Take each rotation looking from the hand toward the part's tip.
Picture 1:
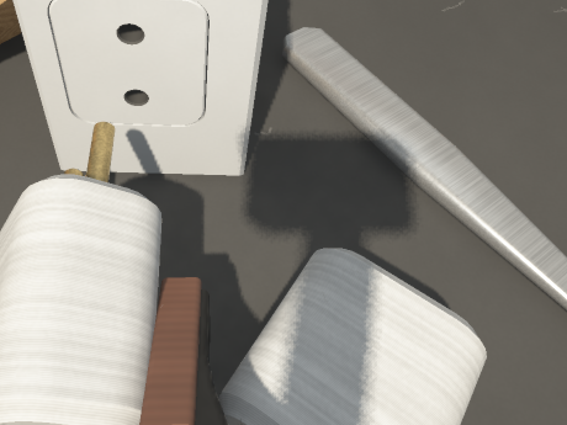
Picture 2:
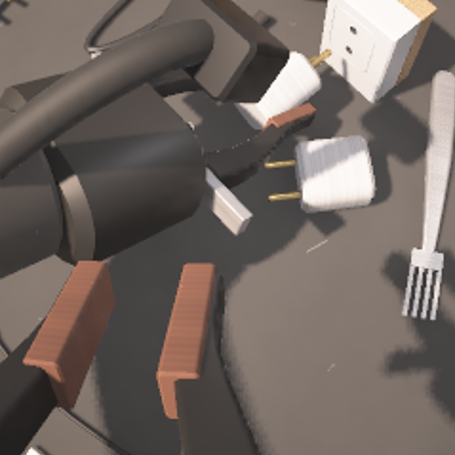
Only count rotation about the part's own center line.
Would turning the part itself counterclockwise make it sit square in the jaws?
Yes
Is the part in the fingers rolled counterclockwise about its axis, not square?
No
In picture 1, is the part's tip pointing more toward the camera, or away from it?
Away
